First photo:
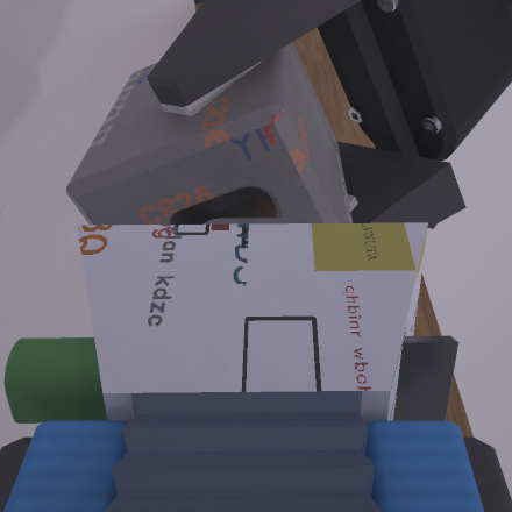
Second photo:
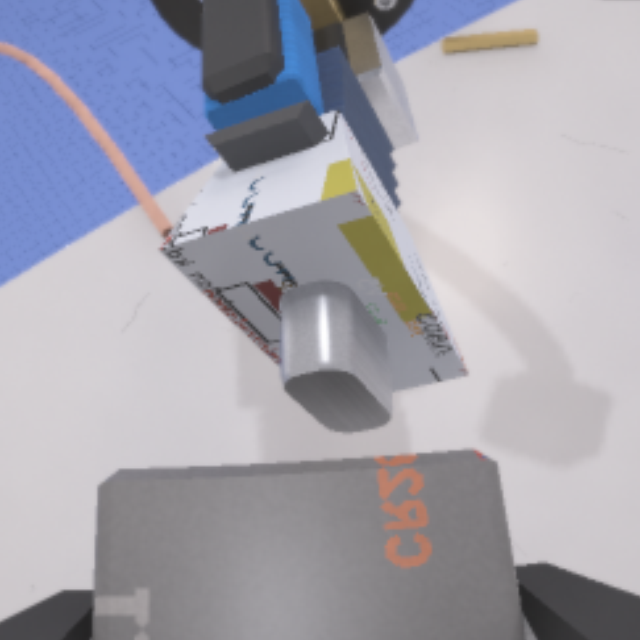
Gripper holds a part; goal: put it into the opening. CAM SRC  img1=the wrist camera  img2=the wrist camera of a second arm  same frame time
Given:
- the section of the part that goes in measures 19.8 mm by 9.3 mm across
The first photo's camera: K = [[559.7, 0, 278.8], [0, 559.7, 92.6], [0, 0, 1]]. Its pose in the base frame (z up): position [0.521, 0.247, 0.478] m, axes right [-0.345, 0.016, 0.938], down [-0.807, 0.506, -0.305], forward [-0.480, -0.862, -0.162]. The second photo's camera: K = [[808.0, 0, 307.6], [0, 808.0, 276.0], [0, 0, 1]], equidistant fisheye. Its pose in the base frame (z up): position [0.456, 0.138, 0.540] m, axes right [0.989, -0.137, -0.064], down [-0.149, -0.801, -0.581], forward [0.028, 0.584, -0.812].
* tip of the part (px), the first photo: (256, 240)
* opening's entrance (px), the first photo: (221, 223)
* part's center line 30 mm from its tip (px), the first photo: (249, 413)
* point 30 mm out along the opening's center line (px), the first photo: (202, 368)
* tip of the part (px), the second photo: (340, 403)
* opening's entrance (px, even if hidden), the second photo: (329, 509)
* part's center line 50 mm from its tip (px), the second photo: (324, 107)
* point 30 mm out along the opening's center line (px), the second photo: (313, 306)
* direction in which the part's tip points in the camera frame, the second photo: [0.03, 0.83, -0.55]
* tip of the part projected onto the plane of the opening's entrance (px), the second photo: (347, 486)
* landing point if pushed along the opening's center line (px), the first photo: (258, 200)

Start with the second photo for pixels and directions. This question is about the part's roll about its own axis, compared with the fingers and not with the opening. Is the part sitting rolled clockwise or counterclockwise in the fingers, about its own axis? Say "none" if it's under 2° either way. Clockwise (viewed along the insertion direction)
none

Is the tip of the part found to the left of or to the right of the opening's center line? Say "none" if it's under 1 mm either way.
right

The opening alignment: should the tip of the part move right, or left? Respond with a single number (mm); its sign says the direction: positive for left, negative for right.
2.3

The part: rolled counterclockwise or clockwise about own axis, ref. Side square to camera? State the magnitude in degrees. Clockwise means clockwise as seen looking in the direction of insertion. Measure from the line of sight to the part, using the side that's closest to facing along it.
clockwise, 20.6°

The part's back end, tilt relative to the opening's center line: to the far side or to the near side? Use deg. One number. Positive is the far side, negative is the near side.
-1.2

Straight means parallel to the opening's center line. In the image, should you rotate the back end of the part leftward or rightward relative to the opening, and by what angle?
Leftward, 2.1°

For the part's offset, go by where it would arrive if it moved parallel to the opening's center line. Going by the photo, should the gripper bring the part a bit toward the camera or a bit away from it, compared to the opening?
A bit away from the camera, 8.1 mm.

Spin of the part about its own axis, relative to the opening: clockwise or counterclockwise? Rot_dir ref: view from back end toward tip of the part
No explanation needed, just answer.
clockwise
